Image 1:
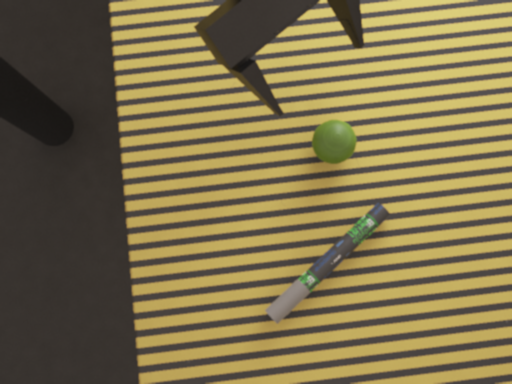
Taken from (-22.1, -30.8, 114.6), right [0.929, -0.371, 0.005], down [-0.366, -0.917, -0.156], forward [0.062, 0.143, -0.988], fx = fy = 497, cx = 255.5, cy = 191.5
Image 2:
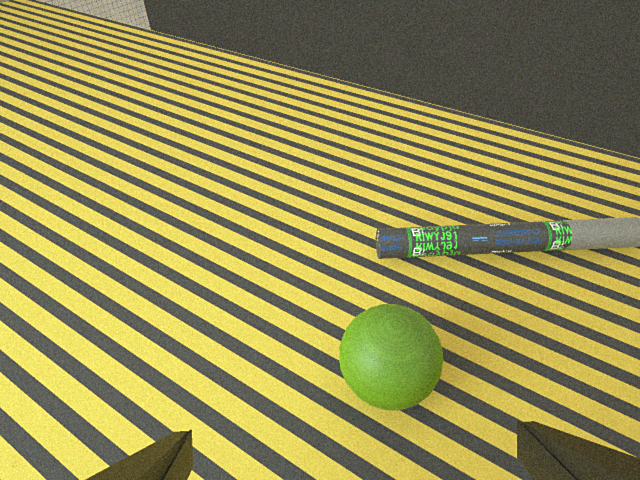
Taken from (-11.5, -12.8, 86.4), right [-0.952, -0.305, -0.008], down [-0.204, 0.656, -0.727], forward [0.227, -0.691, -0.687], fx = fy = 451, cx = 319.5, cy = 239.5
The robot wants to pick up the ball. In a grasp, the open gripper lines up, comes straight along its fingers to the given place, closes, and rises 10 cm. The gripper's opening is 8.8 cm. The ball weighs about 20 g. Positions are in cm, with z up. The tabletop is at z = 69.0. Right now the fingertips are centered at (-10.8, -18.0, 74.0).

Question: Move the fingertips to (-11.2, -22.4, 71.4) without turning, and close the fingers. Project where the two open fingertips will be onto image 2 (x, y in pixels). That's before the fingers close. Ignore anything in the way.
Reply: (276, 364) and (509, 357)

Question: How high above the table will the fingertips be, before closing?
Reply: 2.4 cm

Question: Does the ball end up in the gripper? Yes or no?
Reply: Yes
